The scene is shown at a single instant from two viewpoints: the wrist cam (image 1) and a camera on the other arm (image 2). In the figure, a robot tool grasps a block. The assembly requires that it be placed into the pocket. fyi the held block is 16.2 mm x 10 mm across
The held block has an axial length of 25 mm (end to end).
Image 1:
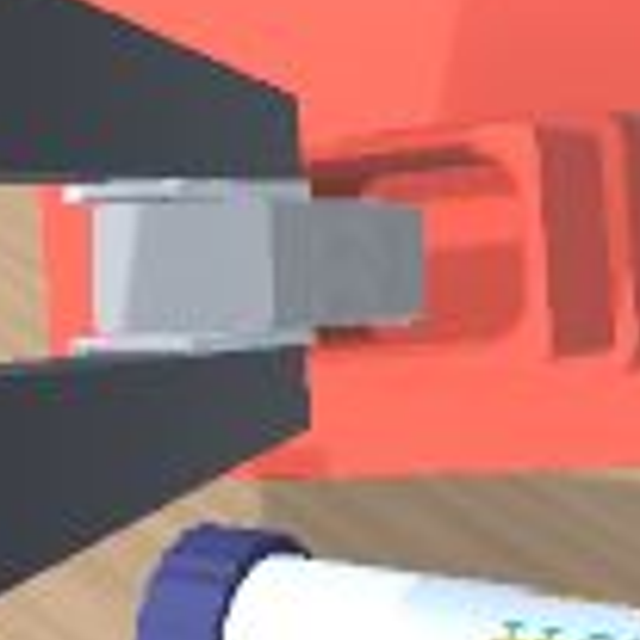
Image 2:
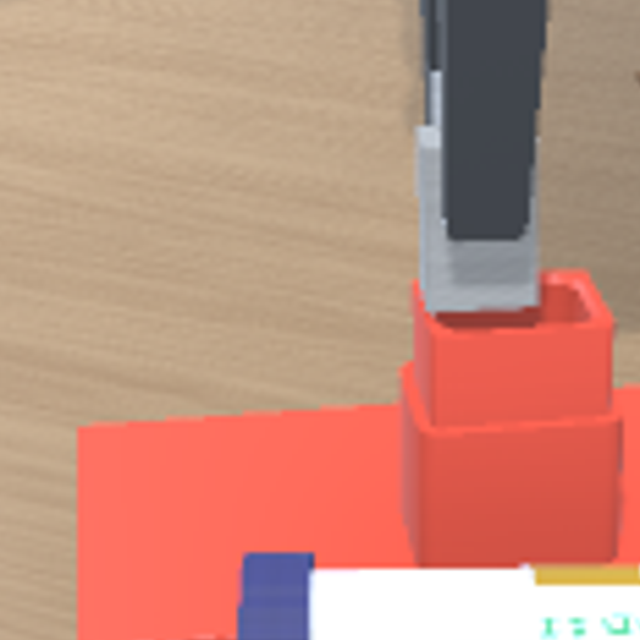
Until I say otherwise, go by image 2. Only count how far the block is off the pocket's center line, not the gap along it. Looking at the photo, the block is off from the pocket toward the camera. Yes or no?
Yes
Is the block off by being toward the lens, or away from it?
Toward the lens, 1.3 mm.
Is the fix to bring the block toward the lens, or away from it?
Away from the lens, 1.3 mm.
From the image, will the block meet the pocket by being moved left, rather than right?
No
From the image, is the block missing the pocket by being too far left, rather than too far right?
Yes
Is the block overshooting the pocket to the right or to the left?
left
